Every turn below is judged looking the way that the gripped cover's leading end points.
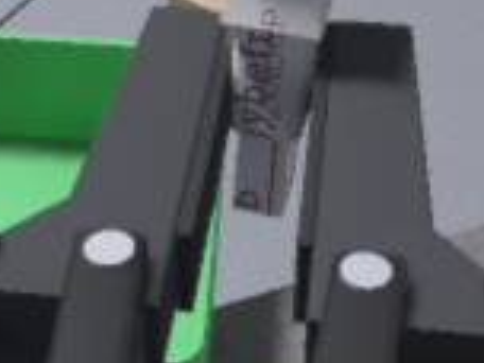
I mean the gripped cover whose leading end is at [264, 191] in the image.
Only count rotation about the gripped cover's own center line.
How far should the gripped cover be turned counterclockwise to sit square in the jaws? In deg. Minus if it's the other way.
6.2
